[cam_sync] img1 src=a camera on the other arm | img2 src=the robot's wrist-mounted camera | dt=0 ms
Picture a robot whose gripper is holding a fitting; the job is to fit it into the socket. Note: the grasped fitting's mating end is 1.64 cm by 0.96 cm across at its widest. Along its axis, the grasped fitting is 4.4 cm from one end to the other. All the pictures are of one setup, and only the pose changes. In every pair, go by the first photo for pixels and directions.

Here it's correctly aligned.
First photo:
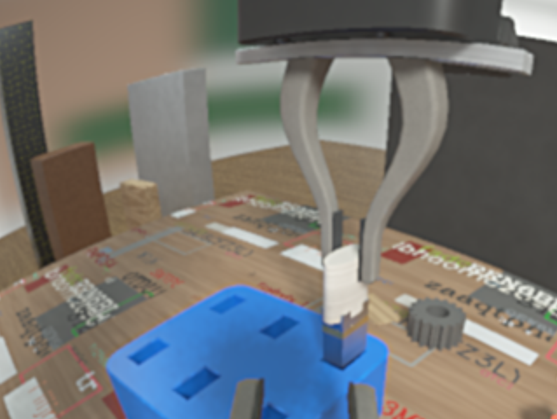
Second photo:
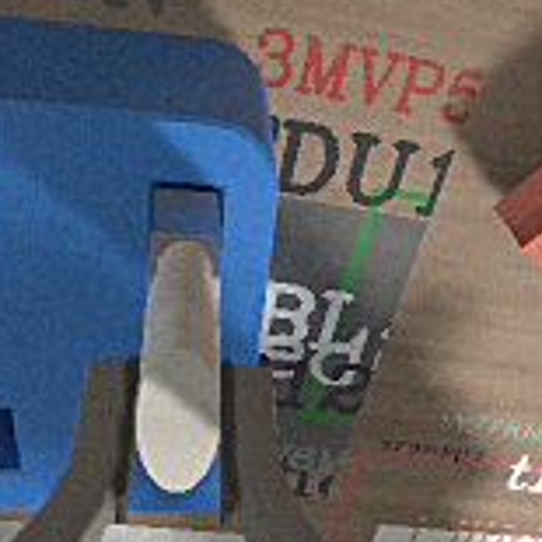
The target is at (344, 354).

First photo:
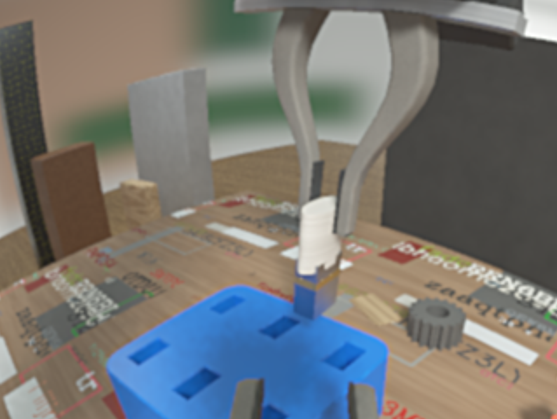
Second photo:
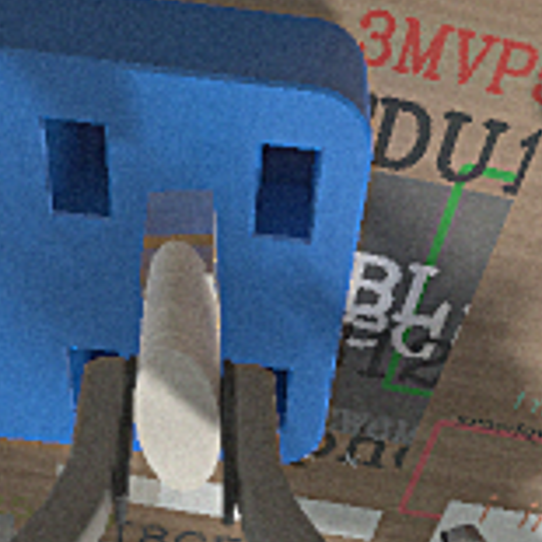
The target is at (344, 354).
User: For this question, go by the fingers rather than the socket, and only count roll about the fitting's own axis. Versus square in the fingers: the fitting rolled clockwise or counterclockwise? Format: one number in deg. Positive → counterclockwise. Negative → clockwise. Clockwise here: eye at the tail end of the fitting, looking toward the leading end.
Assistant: 7
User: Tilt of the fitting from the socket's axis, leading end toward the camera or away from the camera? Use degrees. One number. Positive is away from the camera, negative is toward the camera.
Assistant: 4
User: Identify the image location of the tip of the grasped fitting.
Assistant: (314, 307)
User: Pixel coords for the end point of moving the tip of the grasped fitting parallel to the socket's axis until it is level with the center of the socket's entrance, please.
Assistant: (315, 342)
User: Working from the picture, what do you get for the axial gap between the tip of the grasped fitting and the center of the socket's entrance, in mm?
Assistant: 16.7 mm

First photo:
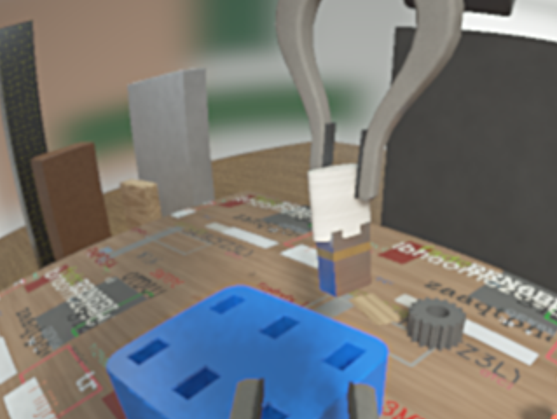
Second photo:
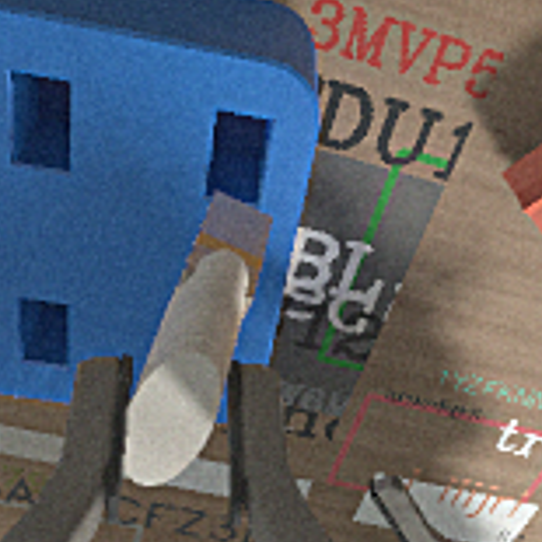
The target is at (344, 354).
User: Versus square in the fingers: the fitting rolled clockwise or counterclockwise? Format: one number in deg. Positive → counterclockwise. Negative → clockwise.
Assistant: -18
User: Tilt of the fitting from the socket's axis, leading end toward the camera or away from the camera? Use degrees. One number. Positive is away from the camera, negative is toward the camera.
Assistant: -4
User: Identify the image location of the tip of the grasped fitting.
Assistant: (346, 287)
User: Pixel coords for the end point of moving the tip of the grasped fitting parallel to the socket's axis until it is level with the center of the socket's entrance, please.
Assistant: (344, 354)
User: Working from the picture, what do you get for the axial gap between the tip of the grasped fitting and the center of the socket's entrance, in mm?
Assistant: 30.6 mm
